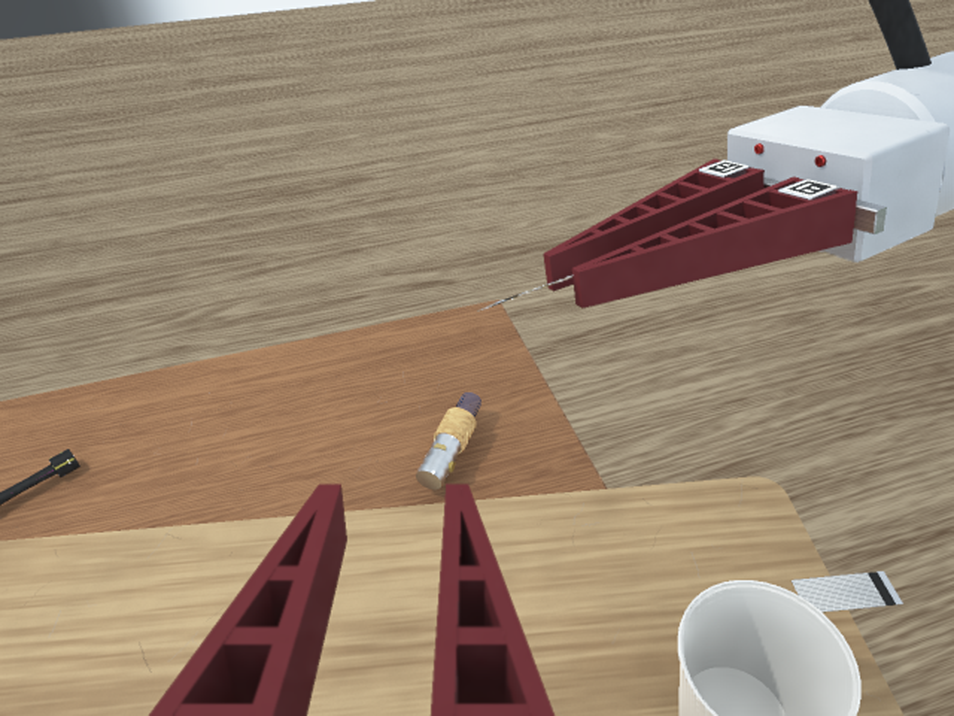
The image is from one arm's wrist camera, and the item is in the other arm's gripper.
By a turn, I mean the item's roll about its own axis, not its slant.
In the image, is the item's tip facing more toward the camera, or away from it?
Toward
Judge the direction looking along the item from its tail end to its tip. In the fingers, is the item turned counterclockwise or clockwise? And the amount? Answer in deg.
30° clockwise
